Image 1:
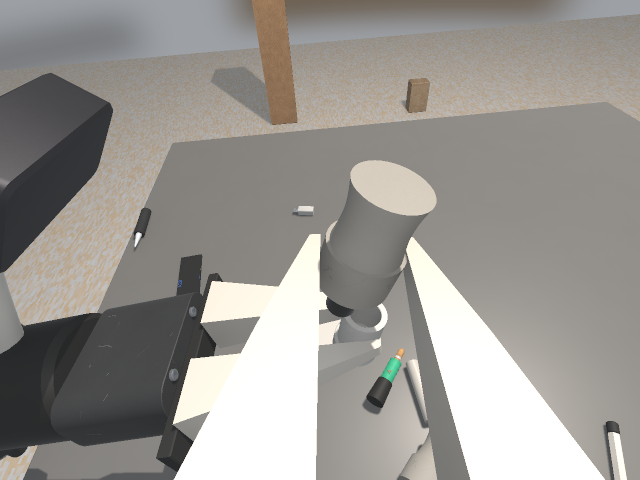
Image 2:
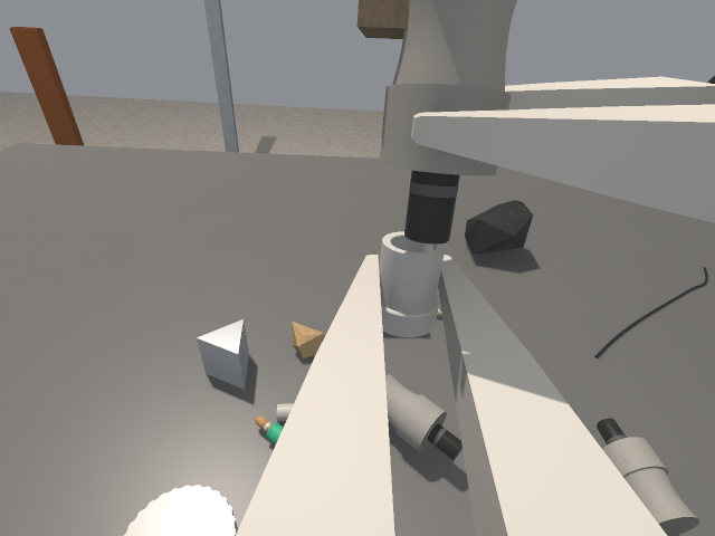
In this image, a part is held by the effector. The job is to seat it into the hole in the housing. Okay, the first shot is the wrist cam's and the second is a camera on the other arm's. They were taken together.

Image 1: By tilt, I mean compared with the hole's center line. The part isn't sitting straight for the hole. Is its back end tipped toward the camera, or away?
Away
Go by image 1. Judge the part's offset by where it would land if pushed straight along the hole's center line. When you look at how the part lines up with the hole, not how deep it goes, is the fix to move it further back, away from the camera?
Yes
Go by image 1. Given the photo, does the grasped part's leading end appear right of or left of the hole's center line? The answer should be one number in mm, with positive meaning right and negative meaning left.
-11.4
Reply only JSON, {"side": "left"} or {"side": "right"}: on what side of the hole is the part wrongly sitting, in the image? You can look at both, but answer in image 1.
{"side": "left"}
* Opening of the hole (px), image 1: (365, 313)
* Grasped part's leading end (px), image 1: (339, 305)
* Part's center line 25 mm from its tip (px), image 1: (357, 266)
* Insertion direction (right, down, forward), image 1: [-0.10, 0.70, 0.70]
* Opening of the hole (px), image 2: (413, 242)
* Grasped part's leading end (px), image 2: (426, 238)
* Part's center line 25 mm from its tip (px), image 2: (440, 141)
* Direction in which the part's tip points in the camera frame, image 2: [-0.08, 0.94, 0.35]
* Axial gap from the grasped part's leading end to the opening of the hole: 6.5 mm
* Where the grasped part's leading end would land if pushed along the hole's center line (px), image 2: (422, 259)
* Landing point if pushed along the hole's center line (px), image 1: (337, 314)
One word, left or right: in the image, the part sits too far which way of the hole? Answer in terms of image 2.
right
